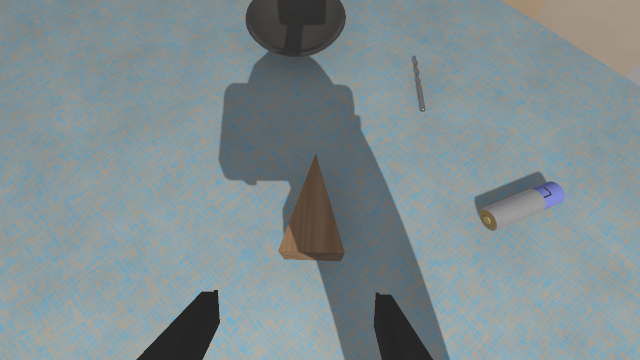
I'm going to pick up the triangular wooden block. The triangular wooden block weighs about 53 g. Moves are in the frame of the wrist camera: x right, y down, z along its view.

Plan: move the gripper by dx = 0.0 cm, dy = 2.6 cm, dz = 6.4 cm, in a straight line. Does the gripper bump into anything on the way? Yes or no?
No
